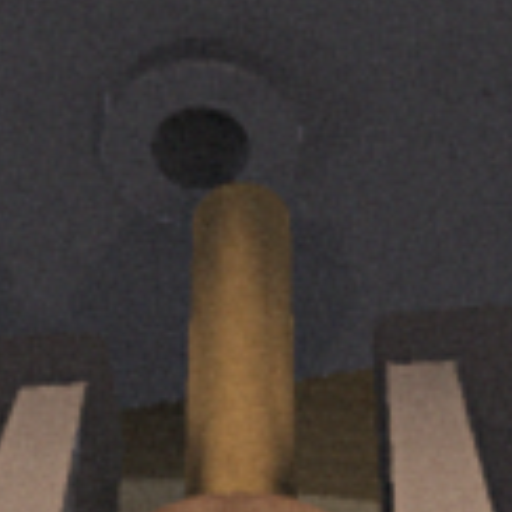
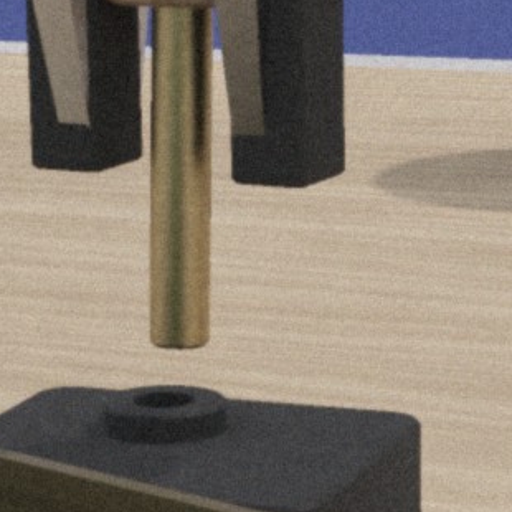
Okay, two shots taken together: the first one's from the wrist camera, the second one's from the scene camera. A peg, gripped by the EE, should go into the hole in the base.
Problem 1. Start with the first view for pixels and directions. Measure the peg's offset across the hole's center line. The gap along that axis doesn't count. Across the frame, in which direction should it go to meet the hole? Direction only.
left

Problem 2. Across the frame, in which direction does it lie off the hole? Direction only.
right

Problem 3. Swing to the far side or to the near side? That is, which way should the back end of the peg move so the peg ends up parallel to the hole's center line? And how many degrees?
3° to the far side

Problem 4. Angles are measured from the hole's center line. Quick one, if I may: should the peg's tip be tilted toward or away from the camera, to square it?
Toward

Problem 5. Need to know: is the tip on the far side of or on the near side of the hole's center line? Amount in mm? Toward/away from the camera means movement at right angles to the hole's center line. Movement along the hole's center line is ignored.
1.0 mm to the far side

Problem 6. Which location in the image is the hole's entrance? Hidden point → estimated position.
(200, 148)

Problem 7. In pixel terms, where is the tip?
(241, 218)

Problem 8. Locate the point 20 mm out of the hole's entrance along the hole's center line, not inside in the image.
(193, 314)

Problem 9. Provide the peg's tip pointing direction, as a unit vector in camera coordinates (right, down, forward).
[0.02, -0.63, 0.78]

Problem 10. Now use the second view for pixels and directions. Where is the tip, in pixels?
(179, 344)

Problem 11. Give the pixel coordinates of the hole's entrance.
(163, 399)

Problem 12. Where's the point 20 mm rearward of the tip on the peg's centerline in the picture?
(180, 176)

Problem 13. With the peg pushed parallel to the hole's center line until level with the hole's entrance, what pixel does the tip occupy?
(180, 405)

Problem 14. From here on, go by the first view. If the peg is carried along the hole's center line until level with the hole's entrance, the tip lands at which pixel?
(243, 160)

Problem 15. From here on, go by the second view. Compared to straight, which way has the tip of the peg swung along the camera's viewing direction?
Toward the camera

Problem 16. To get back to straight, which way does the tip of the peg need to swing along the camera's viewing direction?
Away from the camera
